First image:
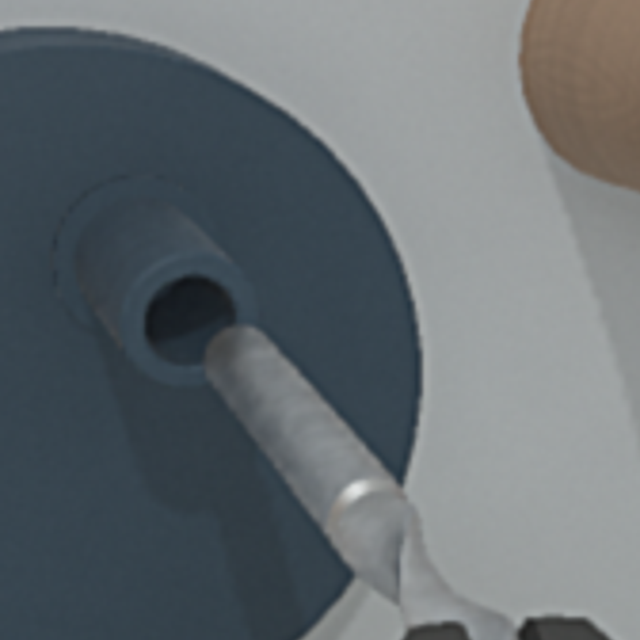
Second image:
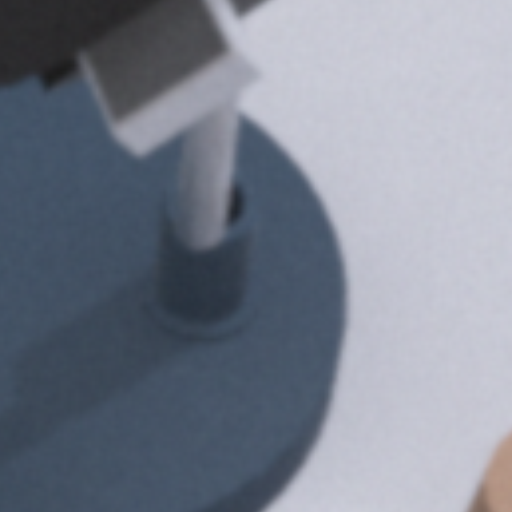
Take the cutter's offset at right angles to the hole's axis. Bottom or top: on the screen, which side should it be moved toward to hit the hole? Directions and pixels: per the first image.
top
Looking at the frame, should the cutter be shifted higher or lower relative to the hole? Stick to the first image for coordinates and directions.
Higher
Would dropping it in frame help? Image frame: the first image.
No
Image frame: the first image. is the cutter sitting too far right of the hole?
yes
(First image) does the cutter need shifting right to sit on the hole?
no
